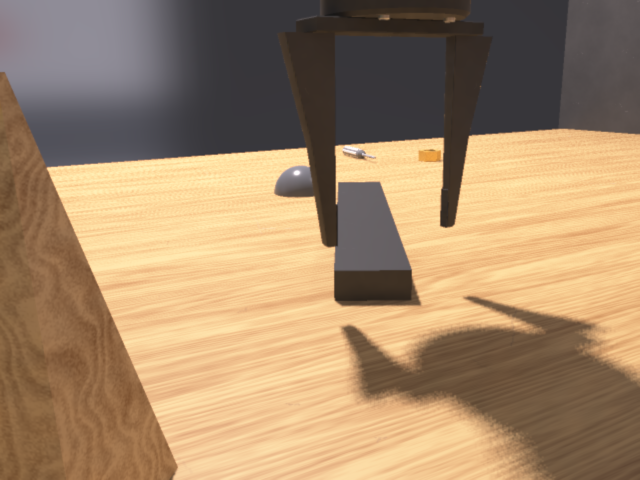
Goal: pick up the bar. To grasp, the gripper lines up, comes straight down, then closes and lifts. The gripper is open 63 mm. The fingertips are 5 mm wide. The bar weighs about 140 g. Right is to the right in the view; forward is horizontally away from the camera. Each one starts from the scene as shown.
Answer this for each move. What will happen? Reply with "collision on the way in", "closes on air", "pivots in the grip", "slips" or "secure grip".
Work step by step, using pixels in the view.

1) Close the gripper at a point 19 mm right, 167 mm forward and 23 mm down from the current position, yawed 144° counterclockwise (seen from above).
Open fingertips: (349, 208) and (433, 209)
Their height above the table: 10 mm
Way in: a finger hits the bar at (348, 203).
Answer: collision on the way in

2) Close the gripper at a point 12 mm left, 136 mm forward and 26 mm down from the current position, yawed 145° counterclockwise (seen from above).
Open fingertips: (308, 223) and (397, 224)
Their height above the table: 7 mm
Way in: clear.
The fingers overlap it by 9 mm from their tips.
Width at the pads: 37 mm
Once gripped, the pads press on it head-on.
Weight: about 140 g
Center of mass: (363, 223), 4 mm horizontally from the middle of where it's gripped
The pads can hold that.
Answer: secure grip
